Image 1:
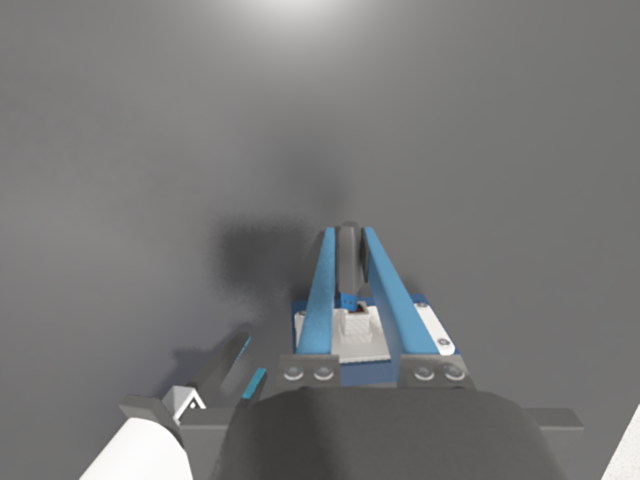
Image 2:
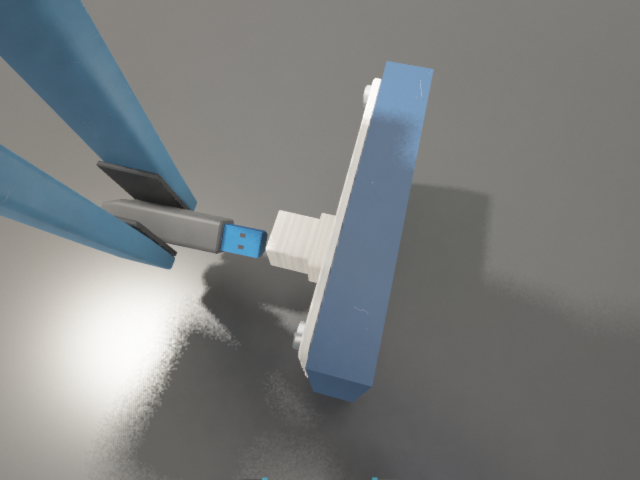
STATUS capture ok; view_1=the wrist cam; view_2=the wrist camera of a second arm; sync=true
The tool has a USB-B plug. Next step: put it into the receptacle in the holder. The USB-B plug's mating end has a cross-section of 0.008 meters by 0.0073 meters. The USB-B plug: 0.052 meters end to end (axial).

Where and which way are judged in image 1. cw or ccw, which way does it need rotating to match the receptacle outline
ccw

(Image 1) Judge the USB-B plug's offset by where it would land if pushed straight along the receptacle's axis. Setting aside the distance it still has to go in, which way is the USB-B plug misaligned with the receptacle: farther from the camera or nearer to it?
Nearer

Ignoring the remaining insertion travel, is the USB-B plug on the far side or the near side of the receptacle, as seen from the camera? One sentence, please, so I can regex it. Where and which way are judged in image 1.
It is on the near side.

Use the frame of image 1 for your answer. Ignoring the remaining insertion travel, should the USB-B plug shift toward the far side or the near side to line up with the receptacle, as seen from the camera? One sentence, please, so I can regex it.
It should shift toward the far side.

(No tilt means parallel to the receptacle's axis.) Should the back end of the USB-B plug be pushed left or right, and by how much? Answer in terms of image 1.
Right, 2°

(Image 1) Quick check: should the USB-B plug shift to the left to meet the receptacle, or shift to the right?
It should shift to the right.
